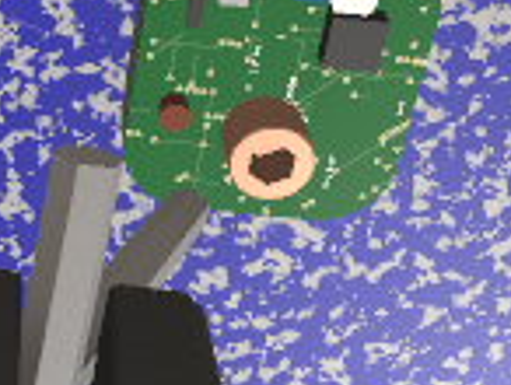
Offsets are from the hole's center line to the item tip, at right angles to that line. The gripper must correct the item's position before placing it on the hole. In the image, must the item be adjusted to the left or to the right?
To the right
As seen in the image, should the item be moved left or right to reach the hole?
Right
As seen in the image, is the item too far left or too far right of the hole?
Too far left
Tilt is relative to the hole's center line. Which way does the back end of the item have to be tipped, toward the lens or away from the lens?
Away from the lens
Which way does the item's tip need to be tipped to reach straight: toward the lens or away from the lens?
Toward the lens, by 22°.
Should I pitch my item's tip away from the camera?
No.
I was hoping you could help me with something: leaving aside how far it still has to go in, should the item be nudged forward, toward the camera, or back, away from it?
forward
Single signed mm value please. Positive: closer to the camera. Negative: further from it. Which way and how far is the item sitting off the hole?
-1.6
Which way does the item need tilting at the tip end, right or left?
Left
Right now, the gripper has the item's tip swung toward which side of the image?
Right
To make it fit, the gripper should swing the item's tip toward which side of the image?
Left
